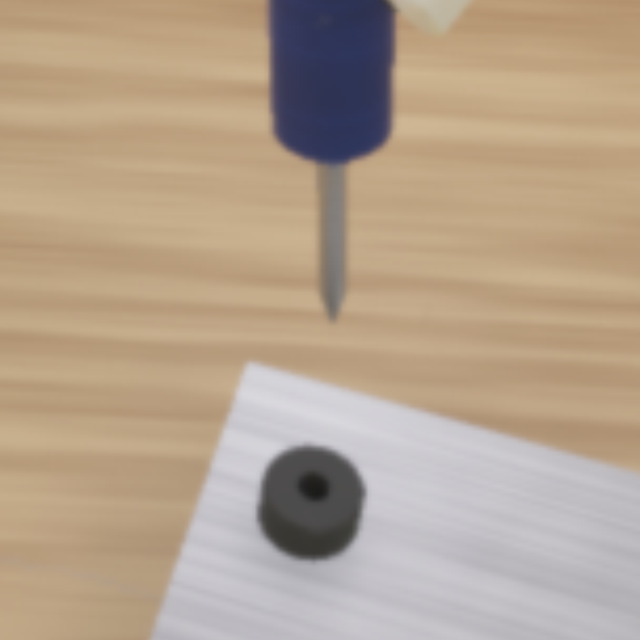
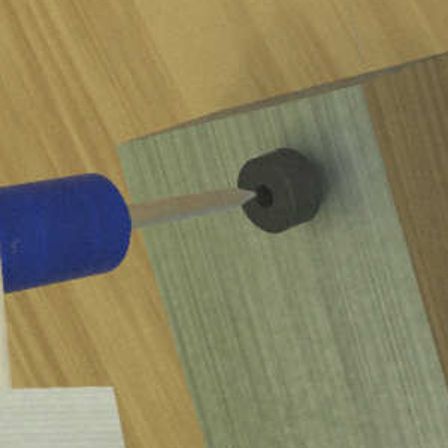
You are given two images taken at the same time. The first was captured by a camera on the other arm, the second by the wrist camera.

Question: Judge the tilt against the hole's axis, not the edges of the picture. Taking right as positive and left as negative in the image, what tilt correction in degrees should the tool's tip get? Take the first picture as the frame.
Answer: -8°
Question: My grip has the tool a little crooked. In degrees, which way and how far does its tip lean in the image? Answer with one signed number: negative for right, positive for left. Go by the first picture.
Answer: -8°
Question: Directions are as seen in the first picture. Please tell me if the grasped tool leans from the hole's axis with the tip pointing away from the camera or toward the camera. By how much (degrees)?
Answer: toward, 6°
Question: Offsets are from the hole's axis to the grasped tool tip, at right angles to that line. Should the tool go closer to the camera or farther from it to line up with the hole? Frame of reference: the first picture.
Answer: Closer
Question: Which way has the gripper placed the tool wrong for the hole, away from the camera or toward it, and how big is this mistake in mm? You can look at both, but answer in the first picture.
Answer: Away from the camera, 11.9 mm.
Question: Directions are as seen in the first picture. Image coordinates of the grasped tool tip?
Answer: [332, 322]
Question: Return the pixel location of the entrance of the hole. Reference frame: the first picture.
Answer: [314, 486]
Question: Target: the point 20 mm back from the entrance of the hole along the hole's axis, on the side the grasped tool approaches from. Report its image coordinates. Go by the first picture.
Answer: [336, 369]
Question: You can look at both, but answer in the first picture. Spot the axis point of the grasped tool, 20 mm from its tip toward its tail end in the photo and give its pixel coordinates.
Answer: [332, 174]
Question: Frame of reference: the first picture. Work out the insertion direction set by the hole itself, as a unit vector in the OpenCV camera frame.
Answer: [-0.04, 0.70, 0.71]
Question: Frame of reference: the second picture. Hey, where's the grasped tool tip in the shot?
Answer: [254, 194]
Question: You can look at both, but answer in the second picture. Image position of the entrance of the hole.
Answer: [263, 196]
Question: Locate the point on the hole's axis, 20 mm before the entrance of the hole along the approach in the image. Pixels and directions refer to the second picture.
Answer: [152, 239]
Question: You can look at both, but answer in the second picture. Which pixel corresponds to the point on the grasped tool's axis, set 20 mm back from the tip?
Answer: [136, 215]
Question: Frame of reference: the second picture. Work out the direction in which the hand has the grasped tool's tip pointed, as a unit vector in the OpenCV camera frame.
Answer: [0.81, -0.15, 0.56]
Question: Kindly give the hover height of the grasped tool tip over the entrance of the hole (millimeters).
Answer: 11.8 mm
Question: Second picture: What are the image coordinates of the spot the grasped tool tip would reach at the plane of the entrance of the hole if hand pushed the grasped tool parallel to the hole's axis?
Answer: [321, 168]
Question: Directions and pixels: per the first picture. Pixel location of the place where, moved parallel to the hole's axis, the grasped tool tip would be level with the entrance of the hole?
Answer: [319, 391]
